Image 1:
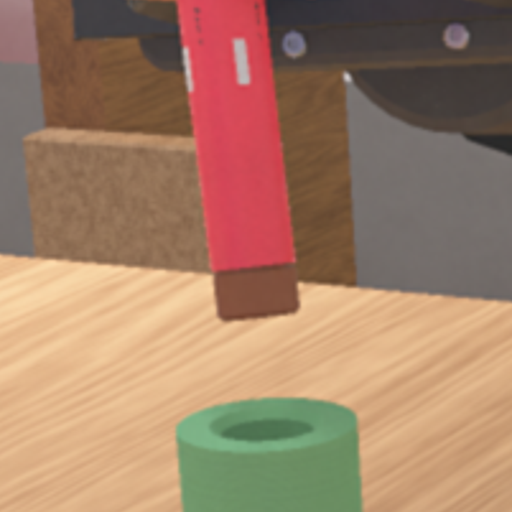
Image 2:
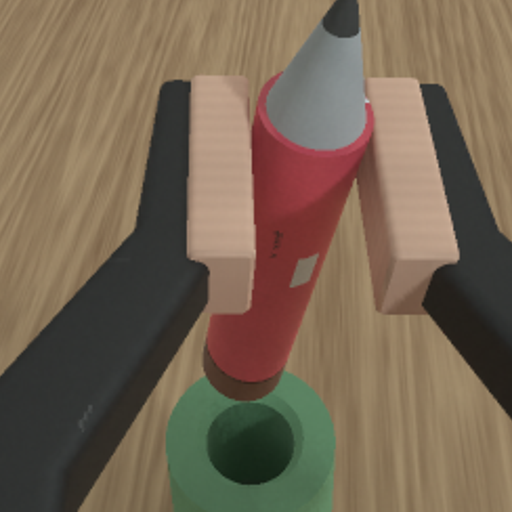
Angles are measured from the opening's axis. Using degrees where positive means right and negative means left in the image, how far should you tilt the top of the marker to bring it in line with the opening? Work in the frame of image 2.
-8.7°
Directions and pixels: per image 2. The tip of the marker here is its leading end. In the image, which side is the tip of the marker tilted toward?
Left
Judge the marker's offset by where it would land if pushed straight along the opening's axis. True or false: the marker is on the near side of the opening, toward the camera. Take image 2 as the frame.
False
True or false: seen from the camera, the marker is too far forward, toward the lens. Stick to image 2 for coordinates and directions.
False
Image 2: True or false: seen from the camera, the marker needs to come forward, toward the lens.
True
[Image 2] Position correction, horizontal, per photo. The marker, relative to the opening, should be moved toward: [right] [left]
Right
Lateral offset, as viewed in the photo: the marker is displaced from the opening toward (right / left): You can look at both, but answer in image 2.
Left
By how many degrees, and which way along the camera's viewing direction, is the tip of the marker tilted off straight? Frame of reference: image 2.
11.5° away from the camera
